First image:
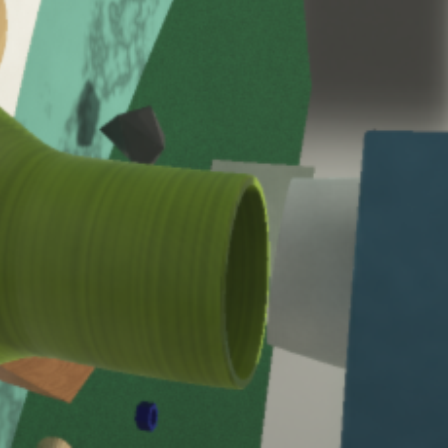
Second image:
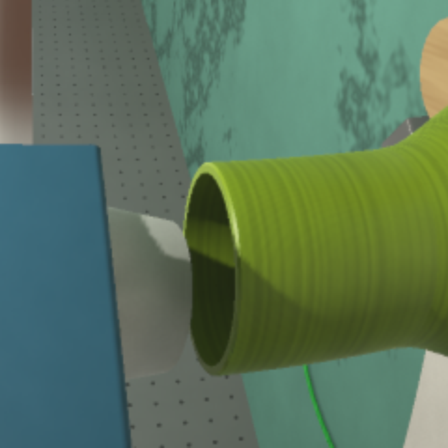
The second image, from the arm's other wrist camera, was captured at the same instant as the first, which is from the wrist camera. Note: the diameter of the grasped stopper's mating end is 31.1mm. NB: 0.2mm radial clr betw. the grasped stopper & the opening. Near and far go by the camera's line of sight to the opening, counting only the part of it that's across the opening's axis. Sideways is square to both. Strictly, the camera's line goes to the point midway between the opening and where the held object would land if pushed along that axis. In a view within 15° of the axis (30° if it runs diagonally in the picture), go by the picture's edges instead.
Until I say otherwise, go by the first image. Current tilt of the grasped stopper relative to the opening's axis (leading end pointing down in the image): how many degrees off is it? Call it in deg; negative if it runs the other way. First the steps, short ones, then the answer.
Leading end at (280, 261)
10 mm back along its center line: (348, 271)
If it were straight, that would be at (348, 265)
The difference has a component of 6.4 px down in the image
At about 6.55 px/mm, that's 6.4 / 6.55 = 1.0 mm
Its back end leans asin(1.0 / 10) = 6° that way, so its leading end points up in the image
Answer: -6
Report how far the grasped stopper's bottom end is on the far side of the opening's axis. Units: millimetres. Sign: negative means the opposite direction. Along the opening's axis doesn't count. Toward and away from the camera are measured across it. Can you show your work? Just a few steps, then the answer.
The first image: leading end at (280, 261), opening at (249, 282)
The second image: leading end at (164, 296), opening at (206, 269)
Let g be the gap along the axis, d the offset away from the first image's camera, and s the offset downward in the first image
s ≈ -3.7 mm
In the first image it looks 4.4 mm out along the axis: 0.98 g + 0.2 d = 4.4
In the second image it looks 4.2 mm across the axis (down is positive): -0.94 d + 0.35 s = 4.2
Solving: g = 5.7 mm, d = -5.8 mm
Answer: -5.8
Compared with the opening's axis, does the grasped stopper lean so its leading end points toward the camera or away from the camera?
toward
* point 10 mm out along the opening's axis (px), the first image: (313, 287)
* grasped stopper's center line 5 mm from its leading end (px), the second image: (134, 296)
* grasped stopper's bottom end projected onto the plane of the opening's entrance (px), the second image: (198, 294)
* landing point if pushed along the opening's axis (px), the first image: (242, 258)
